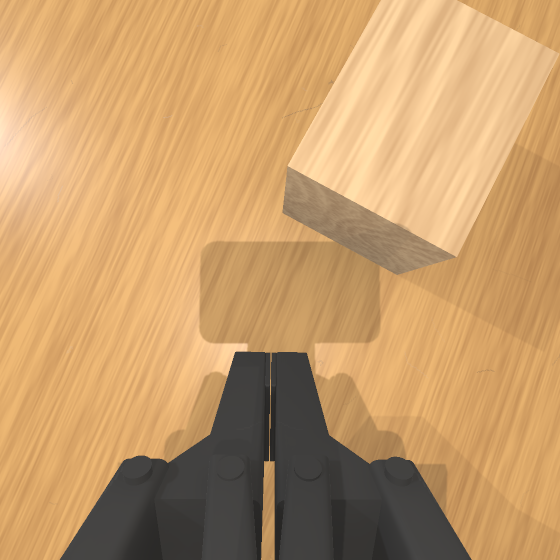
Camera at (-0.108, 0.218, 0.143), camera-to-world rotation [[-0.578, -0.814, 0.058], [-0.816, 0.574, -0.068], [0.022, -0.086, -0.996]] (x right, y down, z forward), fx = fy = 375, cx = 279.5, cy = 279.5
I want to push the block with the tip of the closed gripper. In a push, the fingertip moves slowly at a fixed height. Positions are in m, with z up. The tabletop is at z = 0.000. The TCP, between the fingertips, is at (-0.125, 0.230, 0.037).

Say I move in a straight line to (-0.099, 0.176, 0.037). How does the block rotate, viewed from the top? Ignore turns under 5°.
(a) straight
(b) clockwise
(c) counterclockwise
a

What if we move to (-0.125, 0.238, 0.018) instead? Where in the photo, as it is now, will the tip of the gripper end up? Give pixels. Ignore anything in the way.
(252, 390)

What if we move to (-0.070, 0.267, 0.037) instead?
(47, 301)

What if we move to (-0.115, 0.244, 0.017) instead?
(218, 373)

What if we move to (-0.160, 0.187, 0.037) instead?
(470, 400)

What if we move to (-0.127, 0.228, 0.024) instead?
(281, 381)
